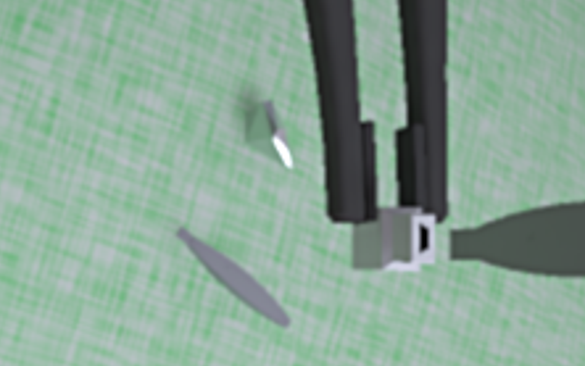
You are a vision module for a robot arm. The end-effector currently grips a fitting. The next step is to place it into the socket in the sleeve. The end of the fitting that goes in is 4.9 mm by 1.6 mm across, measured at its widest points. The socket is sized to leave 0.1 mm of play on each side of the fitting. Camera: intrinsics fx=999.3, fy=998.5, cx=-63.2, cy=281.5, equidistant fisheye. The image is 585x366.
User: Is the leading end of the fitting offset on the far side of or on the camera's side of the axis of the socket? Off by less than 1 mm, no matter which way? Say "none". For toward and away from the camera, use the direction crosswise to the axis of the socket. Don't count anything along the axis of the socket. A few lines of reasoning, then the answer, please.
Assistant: Tip at (453, 245), socket at (424, 238)
Gap along the axis ≈ 20.2 mm
Pushed straight in, it lands at (396, 245)
Its miss has a component of 27.6 px towards the camera
Scale that way ≈ 4.88 px/mm
Offset = 27.6 / 4.88 = 5.7 mm
Answer: camera's side
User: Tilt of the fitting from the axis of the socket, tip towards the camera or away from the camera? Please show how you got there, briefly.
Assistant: Tip at (453, 245)
30 mm back along its center line: (569, 240)
If it were straight, that would be at (564, 244)
The difference has a component of 5.0 px away from the camera
At about 5.82 px/mm, that's 5.0 / 5.82 = 0.9 mm
Its tail end leans asin(0.9 / 30) = 2° that way, so its tip points towards the camera
Answer: towards
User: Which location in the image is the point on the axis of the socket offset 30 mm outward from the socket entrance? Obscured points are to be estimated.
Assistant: (516, 236)
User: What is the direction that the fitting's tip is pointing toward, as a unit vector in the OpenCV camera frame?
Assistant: [-0.04, -0.01, 1.00]
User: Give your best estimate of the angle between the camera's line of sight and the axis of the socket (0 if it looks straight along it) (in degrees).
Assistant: 29°
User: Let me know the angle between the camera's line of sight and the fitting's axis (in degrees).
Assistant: 32°
